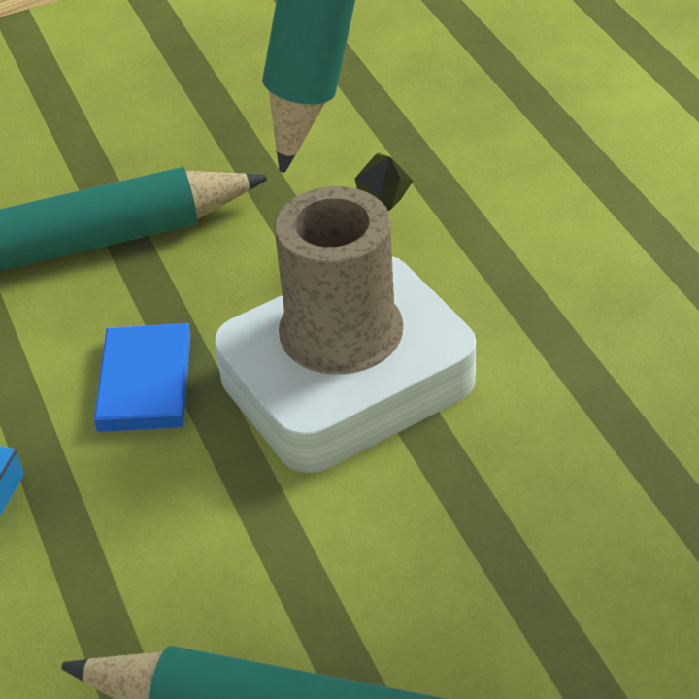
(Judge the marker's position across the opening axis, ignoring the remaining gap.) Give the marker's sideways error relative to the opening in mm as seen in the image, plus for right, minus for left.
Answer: -10.6 mm

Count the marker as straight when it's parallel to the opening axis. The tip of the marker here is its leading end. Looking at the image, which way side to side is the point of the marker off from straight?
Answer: Left

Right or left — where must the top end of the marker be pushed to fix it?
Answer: It must be pushed to the left.

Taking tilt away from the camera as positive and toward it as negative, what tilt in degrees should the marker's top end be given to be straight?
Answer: -7°

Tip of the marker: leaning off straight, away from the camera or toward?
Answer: Toward

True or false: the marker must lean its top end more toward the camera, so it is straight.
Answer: True

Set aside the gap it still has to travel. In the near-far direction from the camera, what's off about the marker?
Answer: It's too far from the camera.
